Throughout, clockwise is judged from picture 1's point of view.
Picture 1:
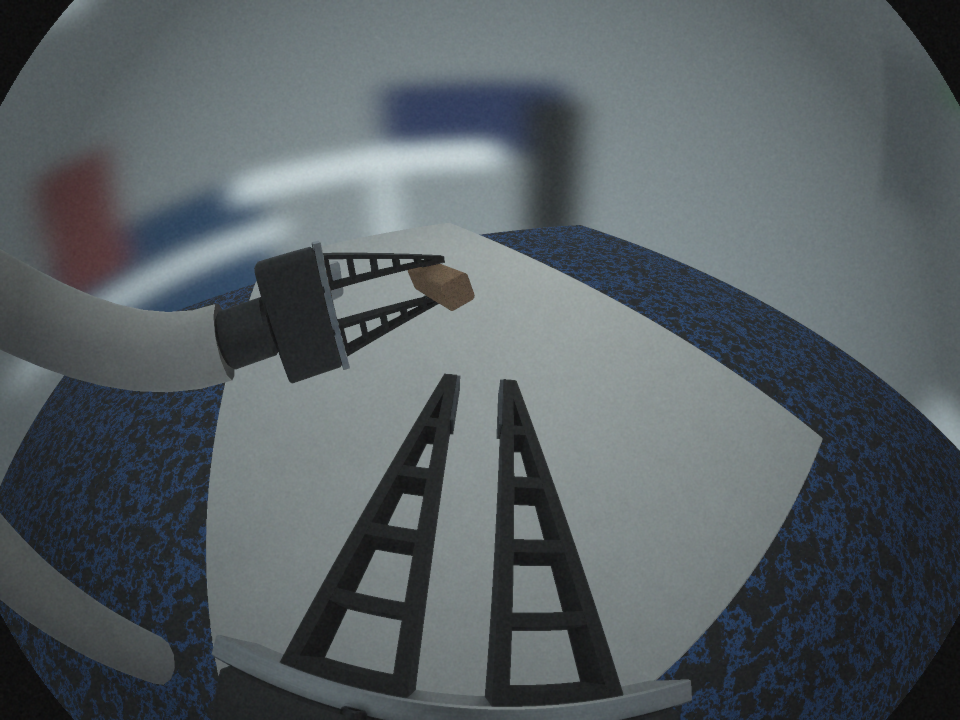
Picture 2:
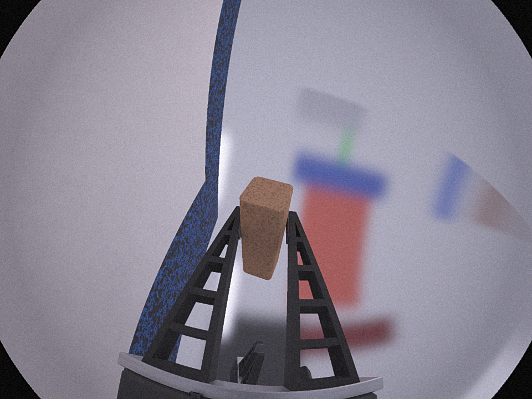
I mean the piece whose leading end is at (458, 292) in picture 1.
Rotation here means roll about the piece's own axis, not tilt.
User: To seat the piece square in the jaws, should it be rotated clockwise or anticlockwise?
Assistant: clockwise
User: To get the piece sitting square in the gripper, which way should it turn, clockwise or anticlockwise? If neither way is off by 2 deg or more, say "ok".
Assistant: clockwise
